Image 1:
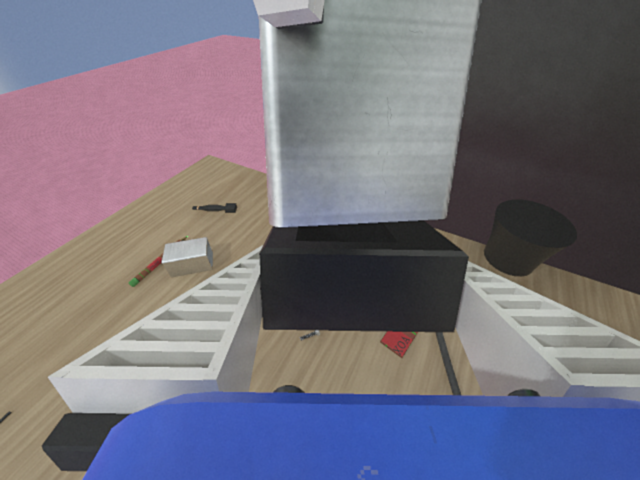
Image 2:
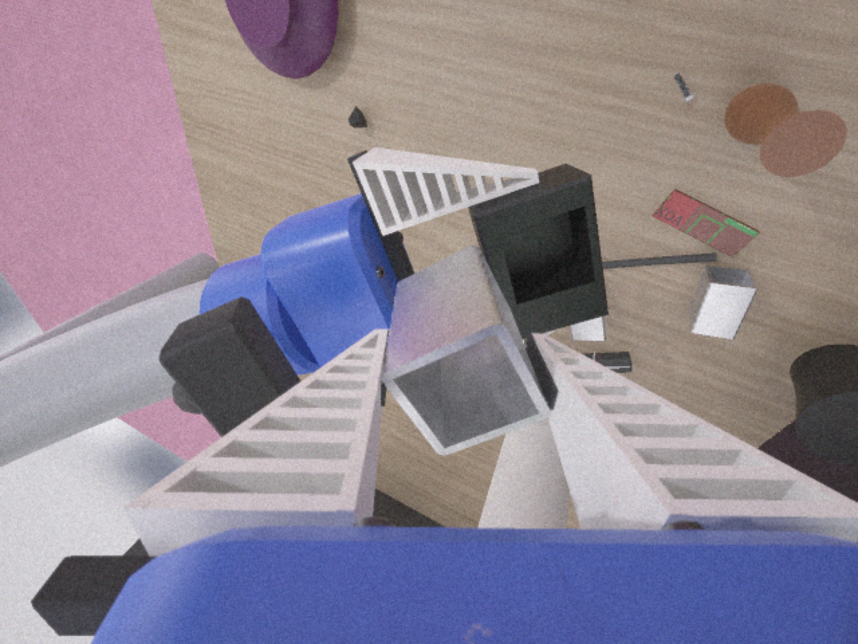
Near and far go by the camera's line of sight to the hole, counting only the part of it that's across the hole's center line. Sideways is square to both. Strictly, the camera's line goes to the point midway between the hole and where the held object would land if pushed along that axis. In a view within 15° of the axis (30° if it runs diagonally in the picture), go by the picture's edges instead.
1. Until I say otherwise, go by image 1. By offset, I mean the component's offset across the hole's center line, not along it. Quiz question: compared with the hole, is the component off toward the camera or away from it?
Toward it

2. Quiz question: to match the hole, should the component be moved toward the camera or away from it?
Away from it
